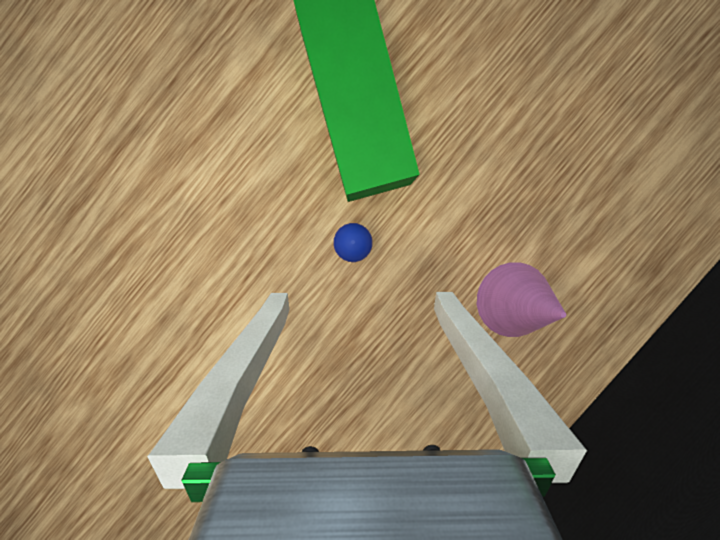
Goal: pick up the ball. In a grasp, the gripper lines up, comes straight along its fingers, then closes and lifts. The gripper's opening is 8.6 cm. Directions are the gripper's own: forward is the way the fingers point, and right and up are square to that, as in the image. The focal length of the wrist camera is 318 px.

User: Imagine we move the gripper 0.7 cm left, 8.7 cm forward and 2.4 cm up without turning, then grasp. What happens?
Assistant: The fingers miss it, and close on air.
